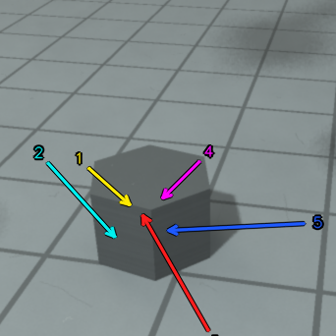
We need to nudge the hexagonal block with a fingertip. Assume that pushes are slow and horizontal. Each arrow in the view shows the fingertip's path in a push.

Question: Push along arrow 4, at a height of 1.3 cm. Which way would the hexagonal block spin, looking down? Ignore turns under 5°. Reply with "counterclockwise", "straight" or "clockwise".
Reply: straight
